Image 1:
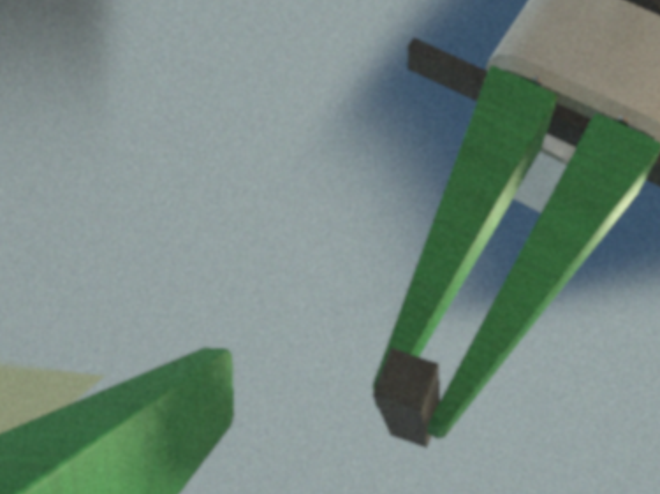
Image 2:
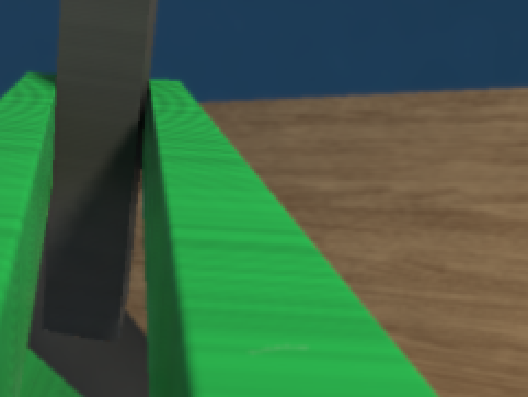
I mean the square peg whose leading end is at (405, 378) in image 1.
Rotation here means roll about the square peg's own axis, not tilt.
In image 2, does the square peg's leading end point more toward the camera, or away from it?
Away
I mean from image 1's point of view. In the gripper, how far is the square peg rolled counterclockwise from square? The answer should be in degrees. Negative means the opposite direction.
8.4
